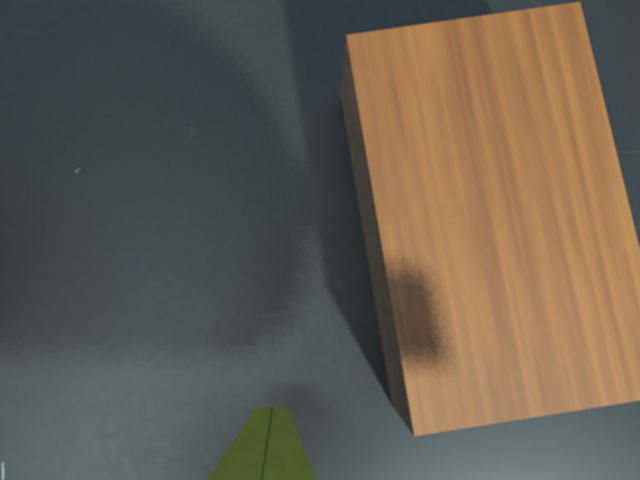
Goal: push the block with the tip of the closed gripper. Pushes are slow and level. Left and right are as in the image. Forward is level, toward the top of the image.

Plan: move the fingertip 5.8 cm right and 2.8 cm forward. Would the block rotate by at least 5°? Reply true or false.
true

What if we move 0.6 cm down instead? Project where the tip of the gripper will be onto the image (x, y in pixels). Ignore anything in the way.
[275, 406]

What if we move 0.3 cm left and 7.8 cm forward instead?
[263, 68]

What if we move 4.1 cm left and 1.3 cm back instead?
[77, 477]
